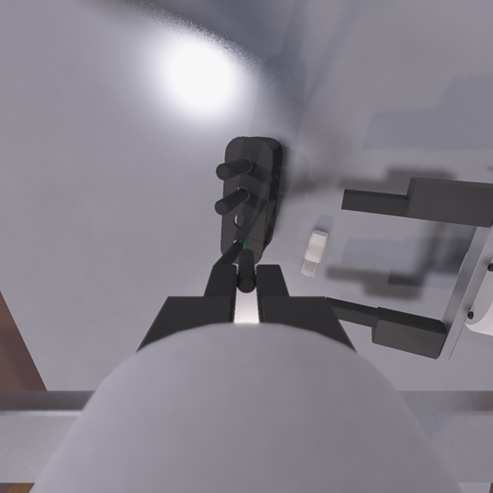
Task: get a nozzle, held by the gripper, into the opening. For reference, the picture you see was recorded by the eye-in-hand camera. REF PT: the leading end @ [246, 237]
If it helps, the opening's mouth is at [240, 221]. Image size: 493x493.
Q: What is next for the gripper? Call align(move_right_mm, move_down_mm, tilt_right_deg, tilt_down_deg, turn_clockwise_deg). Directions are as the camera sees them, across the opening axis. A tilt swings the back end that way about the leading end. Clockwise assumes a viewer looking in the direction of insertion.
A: align(-5.1, -11.7, -16, 4, 0)
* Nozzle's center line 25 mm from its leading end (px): [246, 247]
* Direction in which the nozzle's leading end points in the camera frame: [0.00, -0.29, 0.96]
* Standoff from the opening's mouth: 1.8 mm
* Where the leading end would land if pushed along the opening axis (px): [247, 236]
